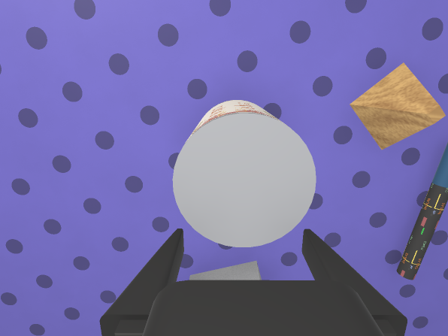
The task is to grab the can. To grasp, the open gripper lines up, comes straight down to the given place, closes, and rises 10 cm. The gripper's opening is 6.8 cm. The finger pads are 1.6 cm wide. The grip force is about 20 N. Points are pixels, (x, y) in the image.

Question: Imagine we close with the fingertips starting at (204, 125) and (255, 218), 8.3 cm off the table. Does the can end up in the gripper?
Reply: No.
